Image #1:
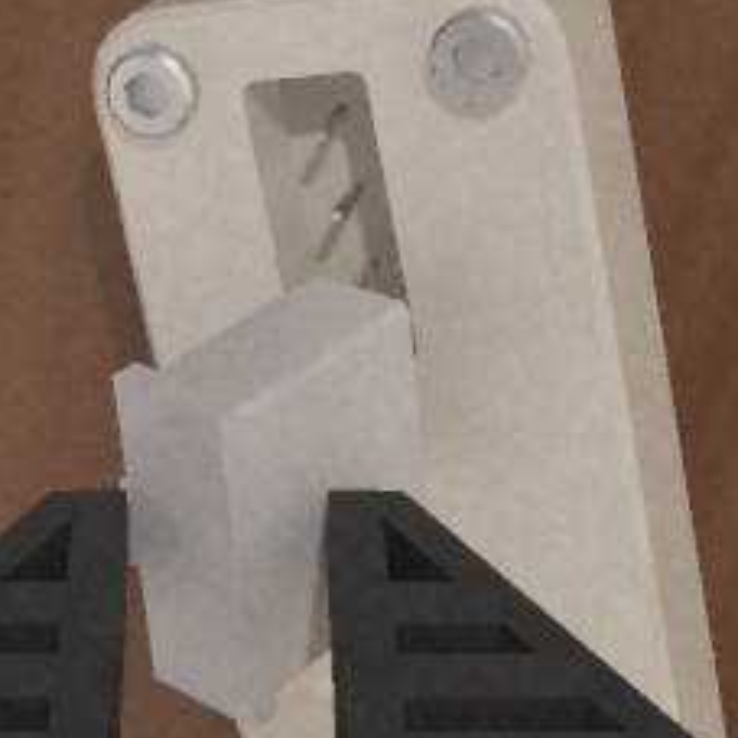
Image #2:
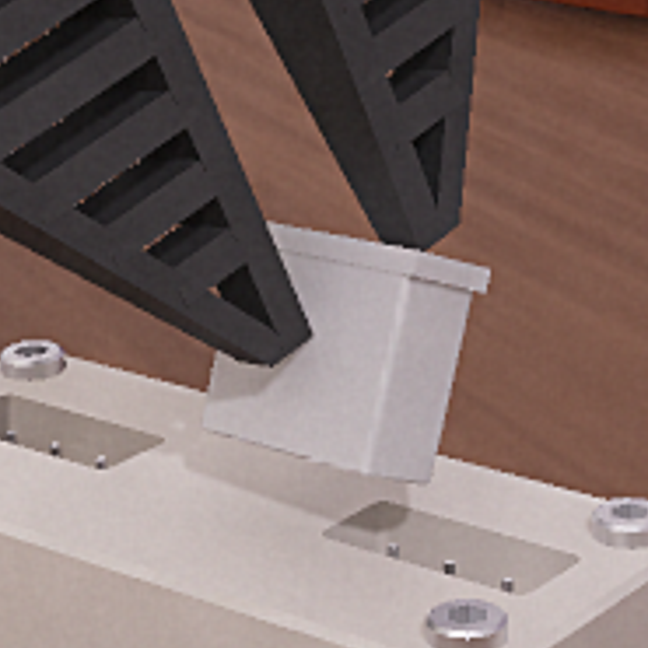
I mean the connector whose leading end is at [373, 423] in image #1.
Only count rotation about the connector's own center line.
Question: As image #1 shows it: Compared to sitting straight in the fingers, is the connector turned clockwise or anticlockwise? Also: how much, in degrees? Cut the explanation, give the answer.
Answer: Anticlockwise, 8°

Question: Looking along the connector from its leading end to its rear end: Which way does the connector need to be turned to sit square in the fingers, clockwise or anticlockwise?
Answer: Anticlockwise

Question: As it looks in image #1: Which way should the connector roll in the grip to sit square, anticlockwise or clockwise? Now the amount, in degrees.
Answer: Clockwise, 8°

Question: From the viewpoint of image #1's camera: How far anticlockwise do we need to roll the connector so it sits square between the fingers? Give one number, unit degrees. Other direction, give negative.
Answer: -8

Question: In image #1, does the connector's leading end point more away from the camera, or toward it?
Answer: Away
